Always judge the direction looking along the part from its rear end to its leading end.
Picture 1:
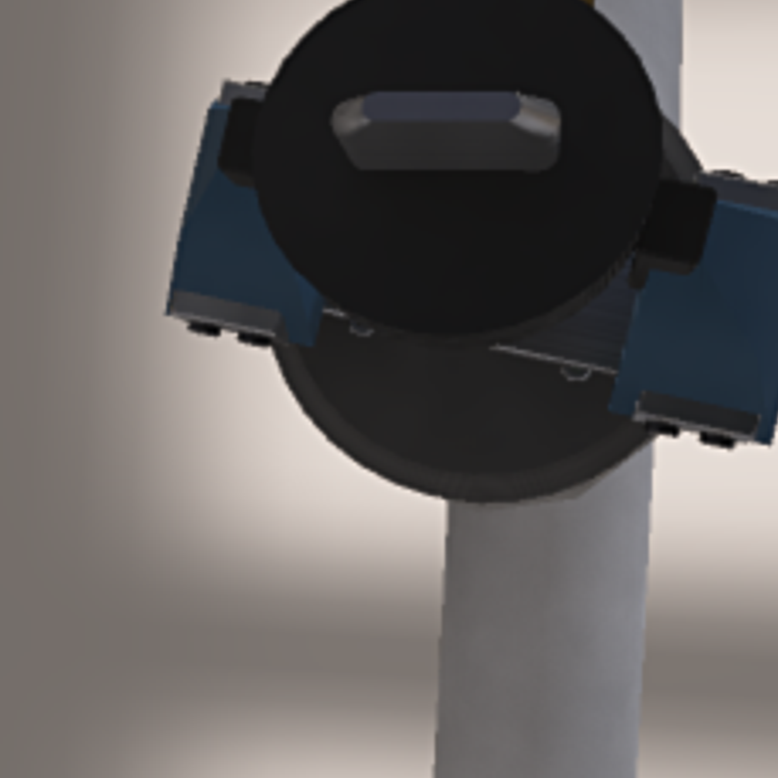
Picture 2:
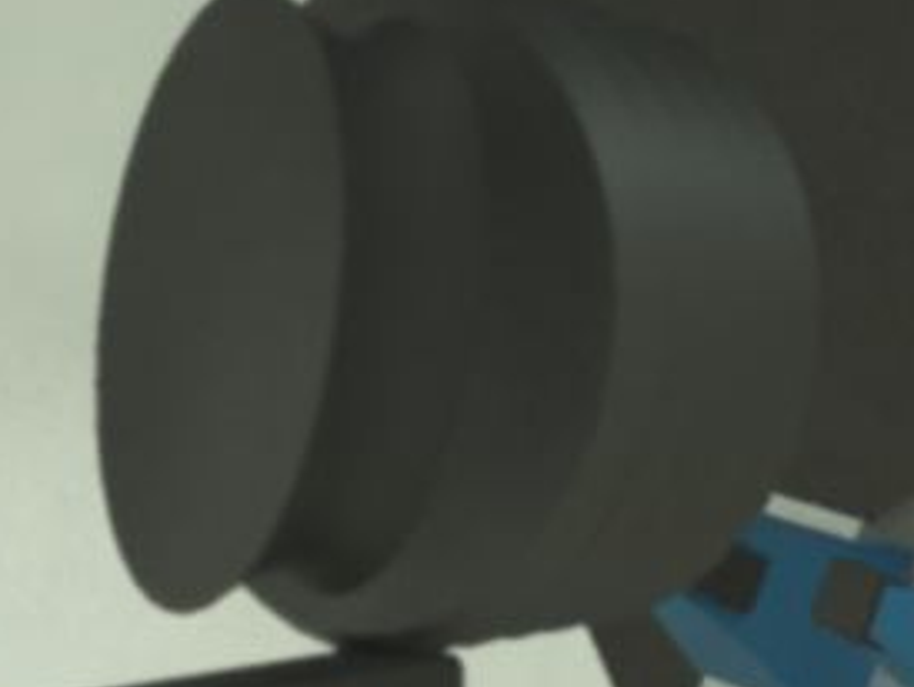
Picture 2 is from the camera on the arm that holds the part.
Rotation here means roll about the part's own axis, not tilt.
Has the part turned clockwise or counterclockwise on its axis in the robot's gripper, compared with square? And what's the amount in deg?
clockwise, 11 deg
